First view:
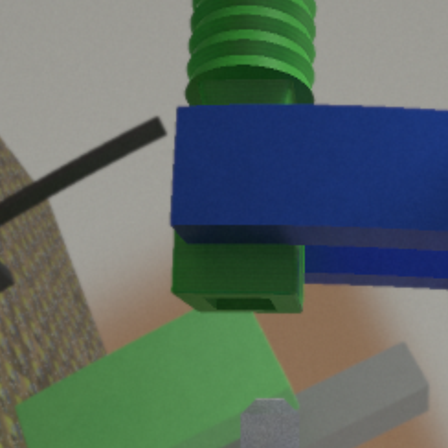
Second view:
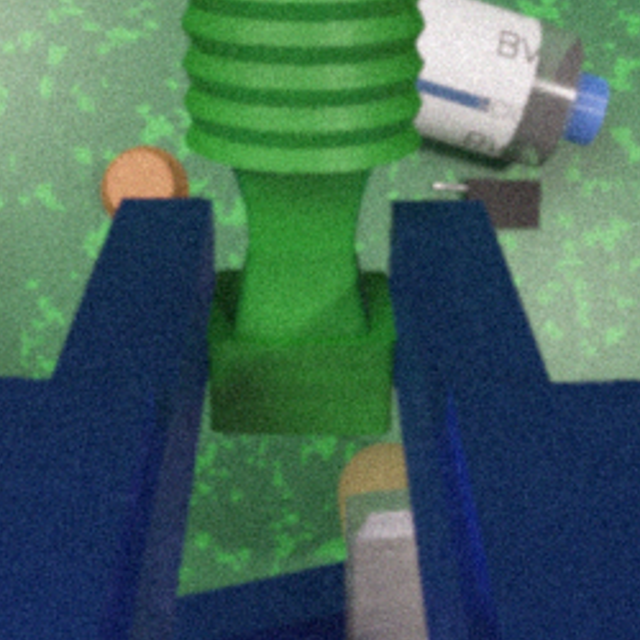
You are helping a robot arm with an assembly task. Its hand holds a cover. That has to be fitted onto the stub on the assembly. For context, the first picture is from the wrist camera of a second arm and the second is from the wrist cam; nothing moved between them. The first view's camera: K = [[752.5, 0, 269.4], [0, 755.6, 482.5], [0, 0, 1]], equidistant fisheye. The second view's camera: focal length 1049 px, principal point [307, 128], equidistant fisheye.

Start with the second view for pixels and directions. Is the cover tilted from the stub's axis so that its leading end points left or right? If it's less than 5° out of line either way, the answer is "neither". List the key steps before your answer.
Leading end at [300, 394]
30 mm back along its center line: [302, 101]
If it were straight, that would be at [290, 98]
The difference has a component of 13.1 px right
At about 11.61 px/mm, that's 13.1 / 11.61 = 1.1 mm
Its tail end leans asin(1.1 / 30) = 2° that way, so its leading end points left
=> neither
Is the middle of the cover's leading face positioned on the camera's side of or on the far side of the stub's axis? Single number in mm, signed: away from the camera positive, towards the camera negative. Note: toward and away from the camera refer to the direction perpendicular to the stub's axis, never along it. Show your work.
The second view: leading end at [300, 394], stub at [398, 499]
The first view: leading end at [241, 304], stub at [269, 398]
Let g be the gap along the axis, d the offset away from the second view's camera, and s the offset to the right in the second view
s ≈ -9.5 mm
In the second view it looks 10.1 mm out along the axis: 0.78 g + 0.62 d + 0.03 s = 10.1
In the first view it looks -3.4 mm across the axis (right is positive): -0.99 d + 0.12 s = -3.4
Solving: g = 11.5 mm, d = 2.3 mm
=> 2.3
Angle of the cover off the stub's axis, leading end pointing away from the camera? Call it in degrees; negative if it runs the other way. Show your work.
If it were straight, the cover would be seen about 57° from end-on
It's seen about 56° from end-on
Its tail end leans 57 - 56 = 1° towards the camera, so its leading end points away from the camera
=> 1
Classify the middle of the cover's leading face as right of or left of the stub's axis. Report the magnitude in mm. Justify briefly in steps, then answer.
Leading end at [300, 394], stub at [398, 499]
Gap along the axis ≈ 11.6 mm
Pushed straight on, it lands at [304, 487]
Its miss has a component of 93.7 px left
Scale that way ≈ 9.82 px/mm
Offset = 93.7 / 9.82 = 9.5 mm
=> 9.5 mm left
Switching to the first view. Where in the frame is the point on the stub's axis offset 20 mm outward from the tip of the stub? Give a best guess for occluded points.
[269, 249]
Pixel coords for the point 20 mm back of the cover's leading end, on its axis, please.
[247, 147]
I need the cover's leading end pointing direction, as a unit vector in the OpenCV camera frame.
[-0.03, 0.99, 0.10]
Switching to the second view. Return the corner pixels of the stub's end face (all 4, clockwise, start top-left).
[365, 491], [425, 486], [432, 507], [370, 514]
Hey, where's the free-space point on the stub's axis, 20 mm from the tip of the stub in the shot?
[400, 329]
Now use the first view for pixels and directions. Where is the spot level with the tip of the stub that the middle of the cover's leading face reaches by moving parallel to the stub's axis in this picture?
[241, 399]
